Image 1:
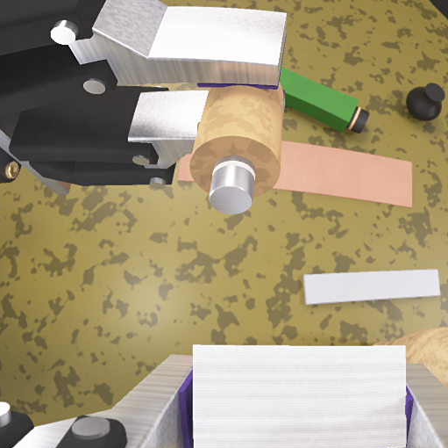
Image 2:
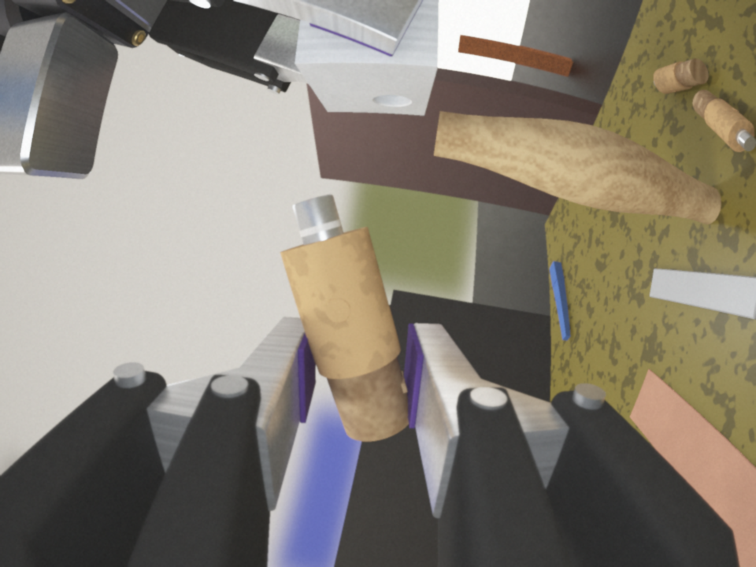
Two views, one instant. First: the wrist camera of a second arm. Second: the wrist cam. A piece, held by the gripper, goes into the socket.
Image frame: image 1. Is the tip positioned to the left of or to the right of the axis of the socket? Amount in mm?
17 mm left
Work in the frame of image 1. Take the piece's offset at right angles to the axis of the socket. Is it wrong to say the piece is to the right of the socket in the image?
Yes
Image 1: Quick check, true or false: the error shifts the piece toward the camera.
True
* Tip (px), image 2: [312, 199]
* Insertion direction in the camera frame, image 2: [0.06, -0.98, -0.18]
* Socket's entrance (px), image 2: [392, 101]
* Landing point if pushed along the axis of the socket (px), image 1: [225, 346]
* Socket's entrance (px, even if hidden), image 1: [322, 350]
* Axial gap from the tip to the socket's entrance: 24 mm
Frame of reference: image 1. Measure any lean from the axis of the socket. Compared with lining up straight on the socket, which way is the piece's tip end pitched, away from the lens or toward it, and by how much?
Toward the lens, 18°
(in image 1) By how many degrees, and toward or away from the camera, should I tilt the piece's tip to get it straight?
18 degrees, away from the camera.
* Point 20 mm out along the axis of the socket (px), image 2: [387, 187]
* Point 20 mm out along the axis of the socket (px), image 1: [321, 248]
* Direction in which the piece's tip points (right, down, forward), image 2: [-0.26, -0.95, -0.18]
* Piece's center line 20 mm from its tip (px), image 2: [343, 306]
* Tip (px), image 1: [230, 200]
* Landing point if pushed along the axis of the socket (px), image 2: [322, 72]
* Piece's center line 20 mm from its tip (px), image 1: [241, 126]
